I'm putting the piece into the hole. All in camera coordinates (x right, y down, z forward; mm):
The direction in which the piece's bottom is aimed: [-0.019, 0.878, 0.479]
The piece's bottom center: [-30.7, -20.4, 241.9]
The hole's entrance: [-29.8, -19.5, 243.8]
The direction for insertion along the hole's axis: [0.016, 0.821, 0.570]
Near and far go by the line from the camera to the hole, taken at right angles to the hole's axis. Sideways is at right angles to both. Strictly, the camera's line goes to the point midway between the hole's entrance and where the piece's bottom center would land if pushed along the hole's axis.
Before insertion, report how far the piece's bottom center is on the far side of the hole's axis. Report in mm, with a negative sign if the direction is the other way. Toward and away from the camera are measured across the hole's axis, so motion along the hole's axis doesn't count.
-0.9

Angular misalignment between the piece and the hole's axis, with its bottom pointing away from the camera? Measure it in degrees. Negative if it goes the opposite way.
-6

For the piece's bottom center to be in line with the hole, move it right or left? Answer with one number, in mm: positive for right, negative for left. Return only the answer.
1.0

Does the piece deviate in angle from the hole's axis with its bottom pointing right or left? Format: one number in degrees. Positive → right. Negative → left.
-3
